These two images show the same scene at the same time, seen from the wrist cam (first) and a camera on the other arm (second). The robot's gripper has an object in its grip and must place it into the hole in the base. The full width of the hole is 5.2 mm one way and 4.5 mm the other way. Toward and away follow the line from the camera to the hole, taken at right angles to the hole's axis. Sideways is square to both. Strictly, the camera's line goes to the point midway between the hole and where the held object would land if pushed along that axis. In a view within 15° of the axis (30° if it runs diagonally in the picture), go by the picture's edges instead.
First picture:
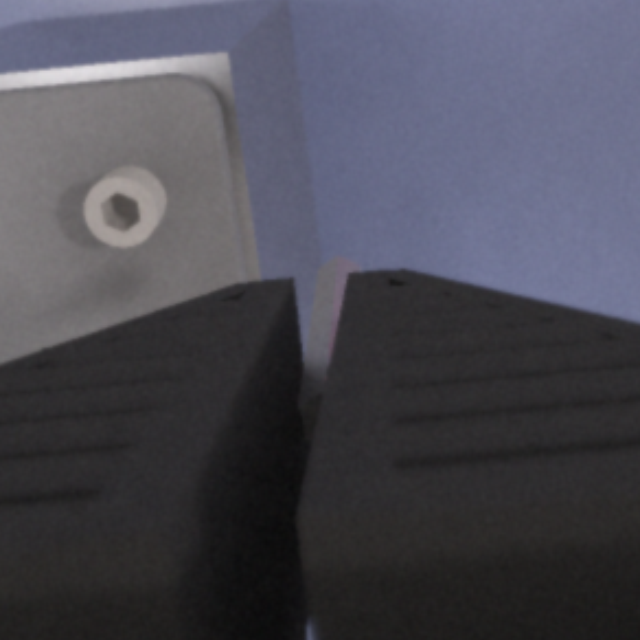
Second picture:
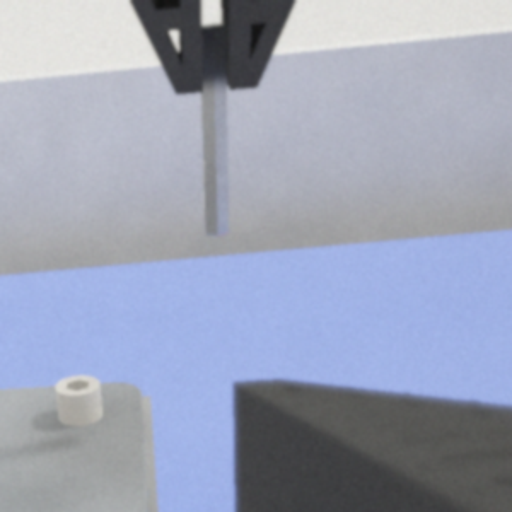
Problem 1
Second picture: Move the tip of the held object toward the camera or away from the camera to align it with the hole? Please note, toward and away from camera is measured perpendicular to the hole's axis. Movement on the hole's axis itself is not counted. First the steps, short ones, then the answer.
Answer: The second picture: tip at (216, 233), hole at (77, 385)
The first picture: tip at (340, 277), hole at (120, 212)
Let g be the gap along the axis, d the offset away from the second picture's camera, and s the offset to the right in the second picture
s ≈ 27.4 mm
In the second picture it looks 24.5 mm out along the axis: 0.9 g + 0.43 d - 0.04 s = 24.5
In the first picture it looks -8.5 mm out along the axis: 0.32 g - 0.64 d - 0.7 s = -8.5
Solving: g = 29.4 mm, d = -2.0 mm
Answer: Away
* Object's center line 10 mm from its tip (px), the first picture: (337, 310)
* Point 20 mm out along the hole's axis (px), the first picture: (81, 258)
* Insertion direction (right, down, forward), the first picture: [-0.07, -0.30, 0.95]
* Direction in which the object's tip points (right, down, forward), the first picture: [-0.06, -0.30, 0.95]
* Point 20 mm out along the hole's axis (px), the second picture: (68, 288)
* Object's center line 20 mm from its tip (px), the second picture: (214, 116)
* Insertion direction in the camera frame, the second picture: [0.09, 0.89, 0.45]
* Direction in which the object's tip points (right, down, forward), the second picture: [0.10, 0.89, 0.45]
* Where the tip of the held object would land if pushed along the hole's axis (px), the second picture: (219, 381)
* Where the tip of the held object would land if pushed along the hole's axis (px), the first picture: (345, 207)
